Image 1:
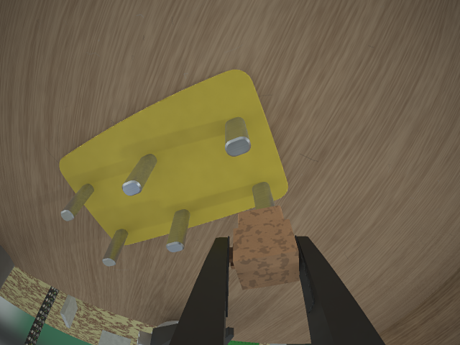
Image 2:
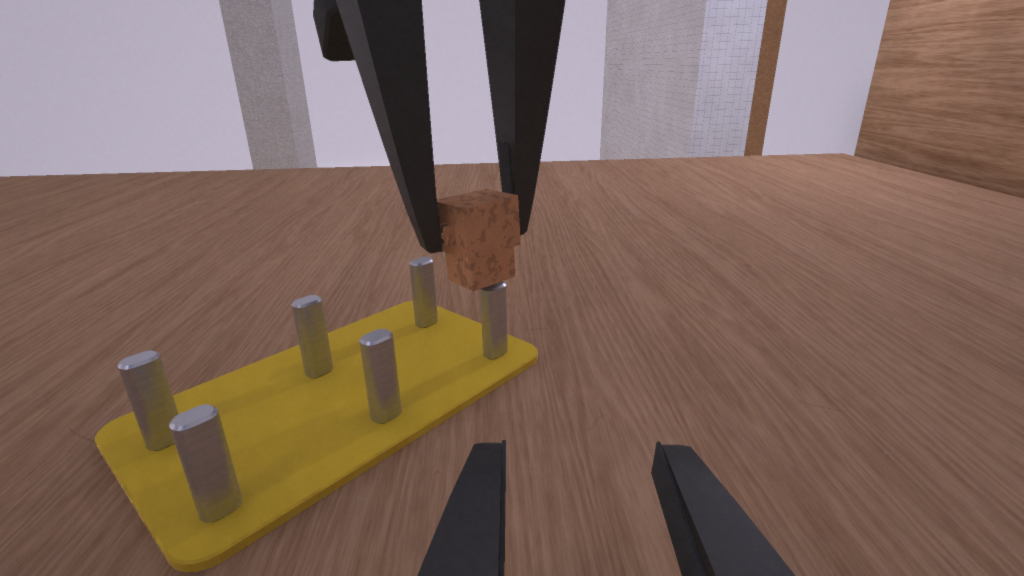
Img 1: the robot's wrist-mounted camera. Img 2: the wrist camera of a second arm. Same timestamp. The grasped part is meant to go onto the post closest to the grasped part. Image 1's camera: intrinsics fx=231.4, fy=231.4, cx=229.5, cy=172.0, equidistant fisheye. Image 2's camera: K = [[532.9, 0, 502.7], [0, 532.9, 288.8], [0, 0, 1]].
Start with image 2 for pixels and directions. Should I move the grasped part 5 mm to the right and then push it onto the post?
Not yet. Tilt the grasped part's tail end 3 degrees to the right, pivoting on its leading end. Roll it 9 degrees anticlockwise, as seen from its tail end. Then make that move, and push it straight on.
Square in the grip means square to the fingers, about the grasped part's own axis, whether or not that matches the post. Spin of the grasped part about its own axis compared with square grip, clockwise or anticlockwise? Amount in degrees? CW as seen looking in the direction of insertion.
12 degrees anticlockwise
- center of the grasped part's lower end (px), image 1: (261, 222)
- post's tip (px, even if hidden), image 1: (268, 220)
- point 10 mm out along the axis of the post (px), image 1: (271, 233)
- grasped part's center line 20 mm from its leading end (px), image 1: (265, 249)
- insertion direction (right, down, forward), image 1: [-0.02, -0.49, 0.87]
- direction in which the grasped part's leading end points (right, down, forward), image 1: [0.02, -0.46, 0.89]
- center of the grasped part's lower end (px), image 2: (482, 278)
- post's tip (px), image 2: (493, 283)
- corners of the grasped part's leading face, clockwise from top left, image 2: (447, 279), (489, 265), (517, 276), (473, 291)
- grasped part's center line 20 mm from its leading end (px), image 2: (478, 231)
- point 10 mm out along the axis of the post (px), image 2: (492, 261)
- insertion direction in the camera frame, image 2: [0.02, 0.92, 0.39]
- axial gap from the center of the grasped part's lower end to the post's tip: 3 mm
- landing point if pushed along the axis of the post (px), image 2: (482, 284)
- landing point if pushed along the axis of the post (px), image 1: (260, 218)
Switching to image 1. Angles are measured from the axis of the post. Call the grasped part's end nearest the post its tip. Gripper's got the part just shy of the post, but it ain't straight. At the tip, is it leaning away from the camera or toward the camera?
Away
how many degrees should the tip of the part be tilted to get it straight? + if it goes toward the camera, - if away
+2°
